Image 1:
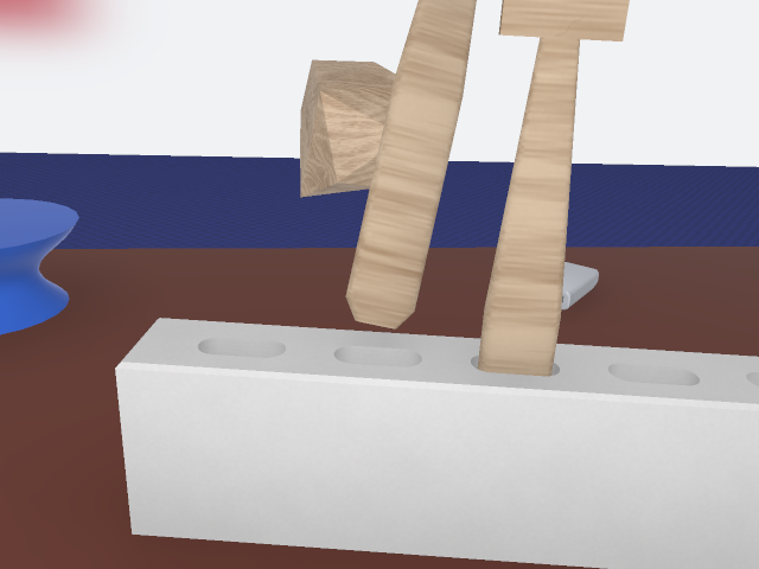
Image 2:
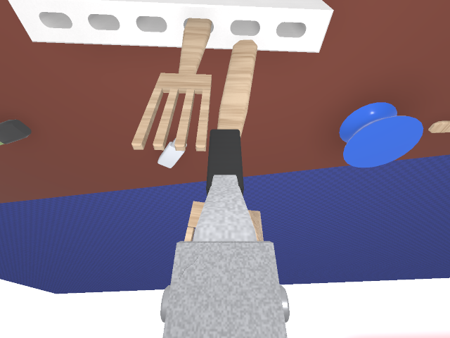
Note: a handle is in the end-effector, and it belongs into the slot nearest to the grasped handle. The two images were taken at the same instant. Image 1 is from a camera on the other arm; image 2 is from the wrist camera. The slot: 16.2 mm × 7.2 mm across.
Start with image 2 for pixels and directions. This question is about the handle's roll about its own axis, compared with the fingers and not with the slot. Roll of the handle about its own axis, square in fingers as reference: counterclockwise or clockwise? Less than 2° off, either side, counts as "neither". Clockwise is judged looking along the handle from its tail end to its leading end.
counterclockwise
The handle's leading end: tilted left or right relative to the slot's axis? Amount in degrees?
right, 14°
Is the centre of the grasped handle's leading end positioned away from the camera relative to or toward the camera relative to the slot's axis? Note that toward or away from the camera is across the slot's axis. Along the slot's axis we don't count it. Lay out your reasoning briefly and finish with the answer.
Image 2: leading end at [246, 42], slot at [245, 28]
Image 1: leading end at [375, 324], slot at [377, 356]
Let g be the gap along the axis, d the offset away from image 2's camera, and s the offset to the right in image 2
s ≈ -0.8 mm
In image 2 it looks 6.4 mm out along the axis: 0.29 g + 0.96 d + 0.01 s = 6.4
In image 1 it looks 5.9 mm out along the axis: 0.89 g + 0.44 d - 0.13 s = 5.9
Solving: g = 3.8 mm, d = 5.5 mm
Final answer: away
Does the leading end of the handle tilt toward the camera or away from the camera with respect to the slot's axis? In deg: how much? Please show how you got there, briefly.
Leading end at [246, 42]
50 mm back along its center line: [231, 118]
If it were straight, that would be at [254, 89]
The difference has a component of 27.6 px away from the camera
At about 2.01 px/mm, that's 27.6 / 2.01 = 13.7 mm
Its tail end leans asin(13.7 / 50) = 16° that way, so its leading end points toward the camera
Final answer: toward, 16°
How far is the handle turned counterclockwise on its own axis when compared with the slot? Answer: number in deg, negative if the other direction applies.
11
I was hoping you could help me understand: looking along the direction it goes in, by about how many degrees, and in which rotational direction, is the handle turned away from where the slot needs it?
11° counterclockwise
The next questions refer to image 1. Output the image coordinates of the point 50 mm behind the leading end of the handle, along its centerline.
[433, 65]
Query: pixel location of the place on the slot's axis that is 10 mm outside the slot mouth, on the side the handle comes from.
[380, 306]
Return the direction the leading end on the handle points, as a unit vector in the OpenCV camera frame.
[-0.22, 0.98, 0.02]
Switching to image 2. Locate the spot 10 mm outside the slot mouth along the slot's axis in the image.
[246, 34]
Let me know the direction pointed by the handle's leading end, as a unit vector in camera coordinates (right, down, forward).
[0.17, -0.92, 0.35]
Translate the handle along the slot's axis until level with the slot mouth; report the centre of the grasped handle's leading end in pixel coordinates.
[245, 39]
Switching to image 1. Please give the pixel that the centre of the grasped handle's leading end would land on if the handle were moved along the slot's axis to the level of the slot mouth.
[374, 342]
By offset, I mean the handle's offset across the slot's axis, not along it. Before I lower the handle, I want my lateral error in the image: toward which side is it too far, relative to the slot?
The left.
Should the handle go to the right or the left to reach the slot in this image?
The right
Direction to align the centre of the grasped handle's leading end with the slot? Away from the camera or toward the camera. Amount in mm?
toward, 5.5 mm
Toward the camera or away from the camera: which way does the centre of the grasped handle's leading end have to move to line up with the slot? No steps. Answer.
toward
